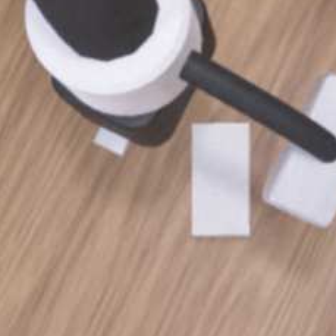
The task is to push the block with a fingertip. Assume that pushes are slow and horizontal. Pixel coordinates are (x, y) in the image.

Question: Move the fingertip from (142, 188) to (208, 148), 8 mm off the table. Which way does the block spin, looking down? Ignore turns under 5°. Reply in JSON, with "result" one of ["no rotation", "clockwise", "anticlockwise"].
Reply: {"result": "clockwise"}
